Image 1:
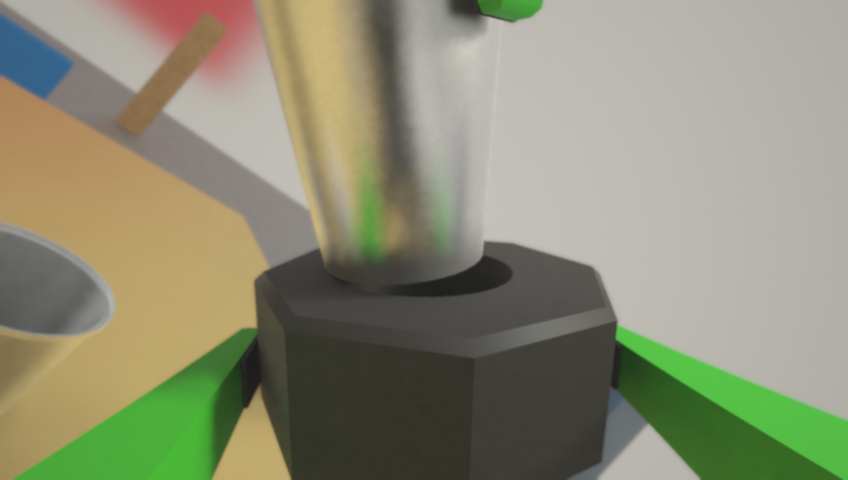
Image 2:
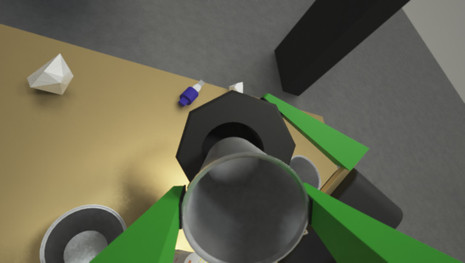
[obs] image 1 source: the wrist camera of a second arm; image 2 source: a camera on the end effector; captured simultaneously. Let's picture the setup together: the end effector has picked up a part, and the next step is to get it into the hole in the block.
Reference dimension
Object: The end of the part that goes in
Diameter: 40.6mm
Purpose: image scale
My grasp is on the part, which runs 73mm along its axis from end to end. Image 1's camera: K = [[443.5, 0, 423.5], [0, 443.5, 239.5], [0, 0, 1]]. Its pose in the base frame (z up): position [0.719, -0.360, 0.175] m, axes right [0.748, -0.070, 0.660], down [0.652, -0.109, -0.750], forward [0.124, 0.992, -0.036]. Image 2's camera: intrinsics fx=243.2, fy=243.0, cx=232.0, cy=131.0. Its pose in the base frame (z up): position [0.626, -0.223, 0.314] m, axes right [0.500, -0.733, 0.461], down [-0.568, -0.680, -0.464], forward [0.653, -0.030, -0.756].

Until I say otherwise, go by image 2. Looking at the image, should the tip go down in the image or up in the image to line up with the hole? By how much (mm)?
6.4 mm up
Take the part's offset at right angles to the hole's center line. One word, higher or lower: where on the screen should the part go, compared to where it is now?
higher
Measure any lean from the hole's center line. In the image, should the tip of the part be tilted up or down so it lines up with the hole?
down
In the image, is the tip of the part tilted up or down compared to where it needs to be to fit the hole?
up
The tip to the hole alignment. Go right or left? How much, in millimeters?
0.3 mm right
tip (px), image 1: (404, 254)
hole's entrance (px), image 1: (421, 267)
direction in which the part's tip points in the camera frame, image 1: [0.07, 0.96, 0.28]
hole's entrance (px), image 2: (232, 153)
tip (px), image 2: (233, 163)
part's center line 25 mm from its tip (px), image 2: (236, 176)
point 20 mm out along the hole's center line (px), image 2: (235, 159)
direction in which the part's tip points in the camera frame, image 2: [-0.08, -0.20, 0.98]
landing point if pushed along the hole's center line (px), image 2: (232, 162)
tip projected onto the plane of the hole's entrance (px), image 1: (404, 271)
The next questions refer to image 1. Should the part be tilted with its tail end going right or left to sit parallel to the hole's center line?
right
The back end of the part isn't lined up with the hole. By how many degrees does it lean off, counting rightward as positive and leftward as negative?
-5°
